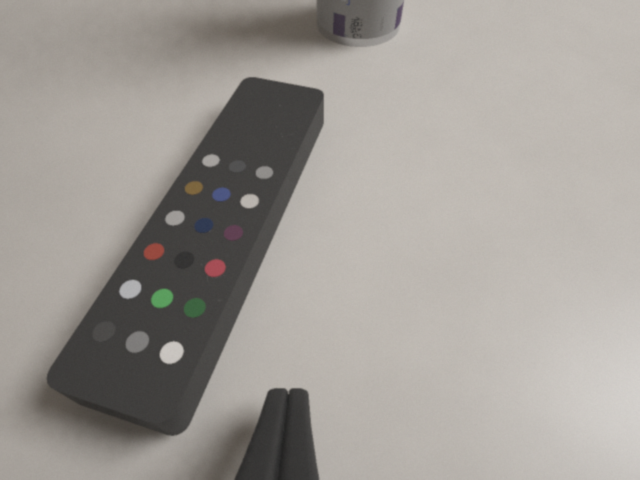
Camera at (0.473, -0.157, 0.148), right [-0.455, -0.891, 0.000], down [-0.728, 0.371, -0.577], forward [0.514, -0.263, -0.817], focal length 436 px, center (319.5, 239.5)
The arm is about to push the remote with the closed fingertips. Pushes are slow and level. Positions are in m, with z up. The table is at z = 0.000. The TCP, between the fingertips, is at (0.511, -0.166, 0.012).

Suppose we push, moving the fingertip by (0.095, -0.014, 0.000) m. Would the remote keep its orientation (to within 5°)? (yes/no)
yes

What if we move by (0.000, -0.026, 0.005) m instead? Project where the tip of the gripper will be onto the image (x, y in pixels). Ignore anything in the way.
(363, 350)

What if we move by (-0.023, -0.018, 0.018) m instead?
(385, 423)
